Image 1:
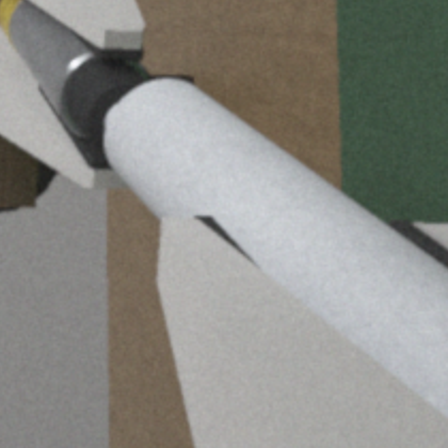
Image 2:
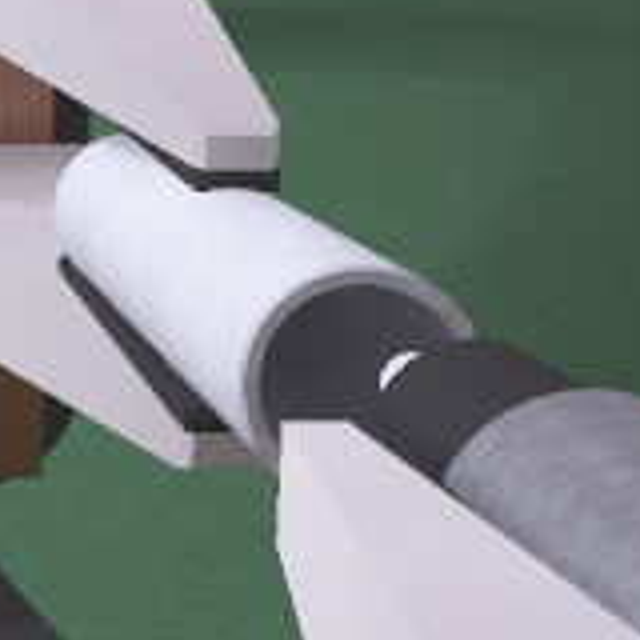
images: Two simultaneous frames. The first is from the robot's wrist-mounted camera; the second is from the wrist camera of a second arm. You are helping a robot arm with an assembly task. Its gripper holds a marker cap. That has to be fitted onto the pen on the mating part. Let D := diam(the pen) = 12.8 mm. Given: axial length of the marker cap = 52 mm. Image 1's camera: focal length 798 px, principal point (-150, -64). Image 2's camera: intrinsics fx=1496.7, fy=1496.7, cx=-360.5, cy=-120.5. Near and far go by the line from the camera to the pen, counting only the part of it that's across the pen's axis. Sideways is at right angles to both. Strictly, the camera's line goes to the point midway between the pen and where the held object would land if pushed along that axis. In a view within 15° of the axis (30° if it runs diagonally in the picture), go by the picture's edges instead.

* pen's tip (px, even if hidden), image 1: (143, 141)
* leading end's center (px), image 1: (159, 133)
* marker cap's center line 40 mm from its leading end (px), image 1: (392, 341)
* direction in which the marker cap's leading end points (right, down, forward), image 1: [-0.13, -0.21, 0.97]
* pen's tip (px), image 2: (411, 381)
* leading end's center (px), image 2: (365, 388)
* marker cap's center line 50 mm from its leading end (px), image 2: (140, 216)
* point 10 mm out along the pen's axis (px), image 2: (338, 315)
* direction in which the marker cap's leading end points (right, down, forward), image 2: [-0.05, -0.01, -1.00]
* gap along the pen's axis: 2 mm
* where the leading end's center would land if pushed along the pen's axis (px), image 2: (378, 401)
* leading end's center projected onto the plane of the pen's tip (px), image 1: (154, 127)
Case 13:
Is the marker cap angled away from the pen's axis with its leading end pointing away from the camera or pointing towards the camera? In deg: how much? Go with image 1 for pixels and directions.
towards, 7 degrees
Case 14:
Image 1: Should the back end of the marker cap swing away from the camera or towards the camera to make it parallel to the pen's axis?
towards
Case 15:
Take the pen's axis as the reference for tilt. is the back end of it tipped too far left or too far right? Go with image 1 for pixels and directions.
right
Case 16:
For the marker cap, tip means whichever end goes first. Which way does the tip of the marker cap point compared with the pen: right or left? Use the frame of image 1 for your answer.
Left
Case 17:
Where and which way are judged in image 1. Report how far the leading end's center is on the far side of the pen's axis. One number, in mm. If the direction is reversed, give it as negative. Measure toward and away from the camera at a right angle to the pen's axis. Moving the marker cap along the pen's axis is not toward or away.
-1
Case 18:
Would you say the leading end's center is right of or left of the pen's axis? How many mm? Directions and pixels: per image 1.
right, 2 mm
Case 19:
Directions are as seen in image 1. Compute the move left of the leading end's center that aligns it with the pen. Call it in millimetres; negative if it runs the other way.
+2
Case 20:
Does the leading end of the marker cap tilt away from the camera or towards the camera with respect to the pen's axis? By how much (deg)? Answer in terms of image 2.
towards, 7 degrees
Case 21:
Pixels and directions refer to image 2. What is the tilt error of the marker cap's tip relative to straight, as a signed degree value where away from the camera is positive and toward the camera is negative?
-7°
